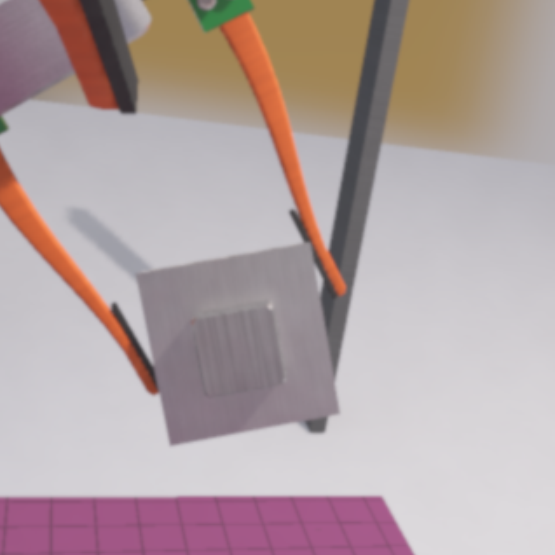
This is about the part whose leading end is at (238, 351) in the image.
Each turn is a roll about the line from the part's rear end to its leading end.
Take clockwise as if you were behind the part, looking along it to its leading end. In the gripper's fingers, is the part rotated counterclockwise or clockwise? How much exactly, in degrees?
17° counterclockwise

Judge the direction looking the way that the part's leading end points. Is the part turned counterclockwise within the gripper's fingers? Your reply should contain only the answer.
yes
